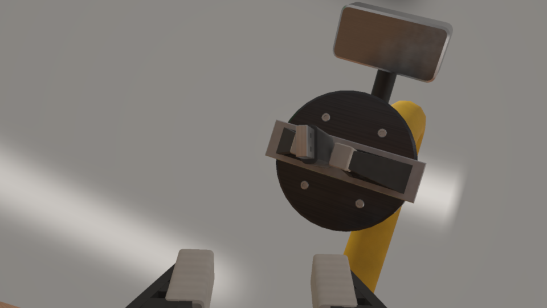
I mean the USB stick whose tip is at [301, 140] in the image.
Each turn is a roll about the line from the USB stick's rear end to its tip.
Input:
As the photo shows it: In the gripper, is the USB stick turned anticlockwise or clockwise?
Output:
anticlockwise
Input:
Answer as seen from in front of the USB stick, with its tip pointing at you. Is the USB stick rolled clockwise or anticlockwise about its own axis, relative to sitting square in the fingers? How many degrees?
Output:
18° anticlockwise
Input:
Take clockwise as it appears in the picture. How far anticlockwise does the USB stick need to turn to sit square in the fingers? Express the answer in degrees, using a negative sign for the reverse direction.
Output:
-18
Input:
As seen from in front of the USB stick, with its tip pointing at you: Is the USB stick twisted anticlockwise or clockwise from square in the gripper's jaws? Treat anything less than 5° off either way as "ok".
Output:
anticlockwise
